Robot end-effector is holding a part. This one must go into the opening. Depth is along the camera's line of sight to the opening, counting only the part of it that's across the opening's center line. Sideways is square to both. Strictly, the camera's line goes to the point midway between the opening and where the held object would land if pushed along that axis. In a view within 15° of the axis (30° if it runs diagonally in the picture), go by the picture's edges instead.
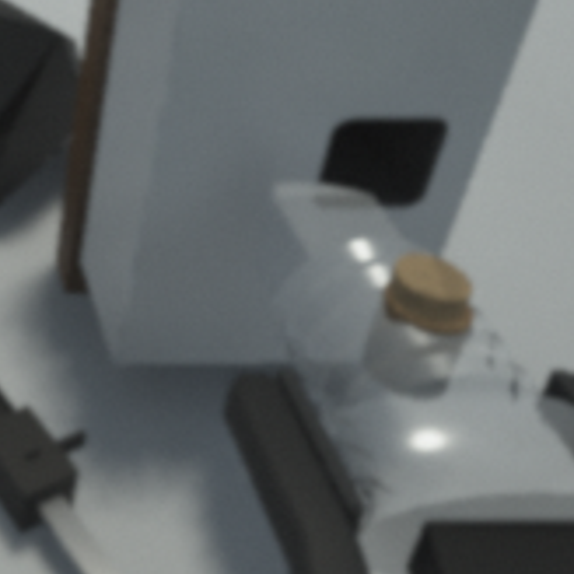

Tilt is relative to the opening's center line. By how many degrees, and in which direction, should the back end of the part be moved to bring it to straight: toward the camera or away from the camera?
1.9°, away from the camera

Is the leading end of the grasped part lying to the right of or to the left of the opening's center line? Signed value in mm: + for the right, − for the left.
-11

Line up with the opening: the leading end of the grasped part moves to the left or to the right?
Right

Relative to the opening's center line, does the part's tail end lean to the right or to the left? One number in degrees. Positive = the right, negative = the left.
+1.4
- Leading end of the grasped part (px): (290, 199)
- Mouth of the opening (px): (379, 164)
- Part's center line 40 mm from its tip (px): (468, 469)
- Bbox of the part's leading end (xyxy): [265, 182, 316, 216]
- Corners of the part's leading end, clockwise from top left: (273, 182), (316, 182), (307, 216), (265, 216)
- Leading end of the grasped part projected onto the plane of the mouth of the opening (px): (274, 172)
